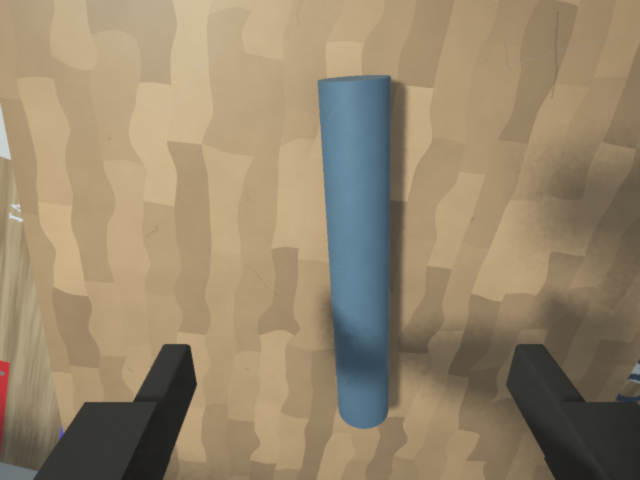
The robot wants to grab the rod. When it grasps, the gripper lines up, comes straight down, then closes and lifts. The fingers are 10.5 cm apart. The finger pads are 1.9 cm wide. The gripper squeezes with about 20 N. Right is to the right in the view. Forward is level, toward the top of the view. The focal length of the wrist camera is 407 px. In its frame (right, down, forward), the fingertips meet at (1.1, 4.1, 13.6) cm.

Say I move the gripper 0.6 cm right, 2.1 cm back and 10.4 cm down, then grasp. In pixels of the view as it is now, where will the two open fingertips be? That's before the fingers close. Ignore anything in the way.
(259, 267) and (438, 267)

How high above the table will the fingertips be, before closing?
0.4 cm

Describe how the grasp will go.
It's held firmly, and lifts cleanly.
